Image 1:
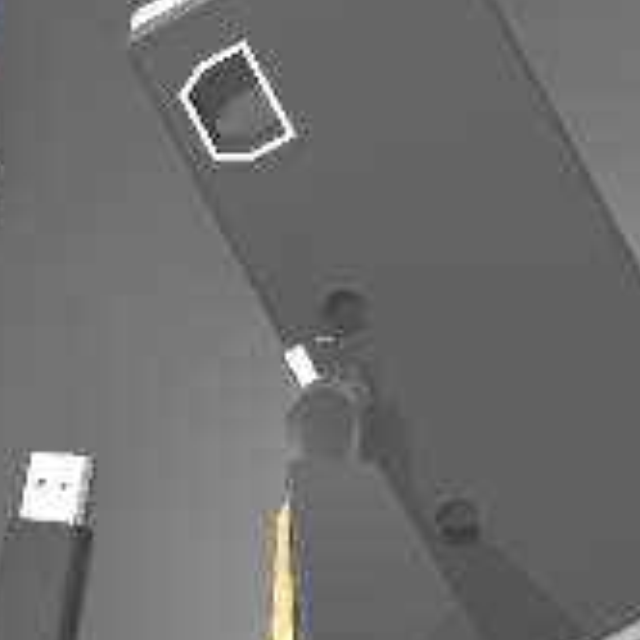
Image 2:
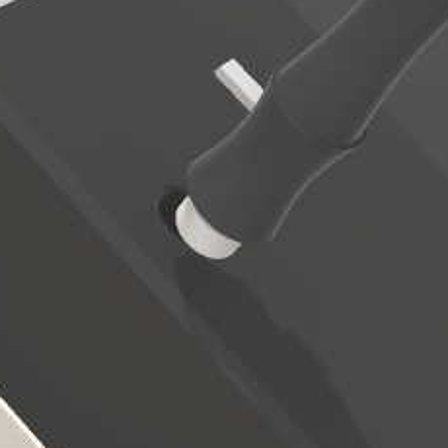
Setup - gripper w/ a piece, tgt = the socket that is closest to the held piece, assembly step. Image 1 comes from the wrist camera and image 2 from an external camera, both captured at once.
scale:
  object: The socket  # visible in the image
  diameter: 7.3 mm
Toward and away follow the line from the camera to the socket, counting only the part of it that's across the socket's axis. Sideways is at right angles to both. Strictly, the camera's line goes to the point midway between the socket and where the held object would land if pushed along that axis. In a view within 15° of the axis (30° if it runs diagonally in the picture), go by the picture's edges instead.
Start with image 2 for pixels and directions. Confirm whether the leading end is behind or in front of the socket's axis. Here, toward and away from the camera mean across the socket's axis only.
In front
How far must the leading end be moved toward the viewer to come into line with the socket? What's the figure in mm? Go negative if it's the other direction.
-6
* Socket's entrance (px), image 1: (345, 315)
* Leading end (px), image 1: (323, 360)
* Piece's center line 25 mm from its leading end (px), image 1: (326, 445)
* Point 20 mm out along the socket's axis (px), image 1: (358, 373)
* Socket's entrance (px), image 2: (189, 216)
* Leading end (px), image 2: (204, 230)
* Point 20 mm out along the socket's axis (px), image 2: (308, 94)
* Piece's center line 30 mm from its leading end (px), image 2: (380, 37)
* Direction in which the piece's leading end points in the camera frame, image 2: [-0.56, 0.62, 0.54]
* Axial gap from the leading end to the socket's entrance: 4 mm
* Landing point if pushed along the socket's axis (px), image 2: (179, 256)
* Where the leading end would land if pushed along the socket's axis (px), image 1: (321, 348)
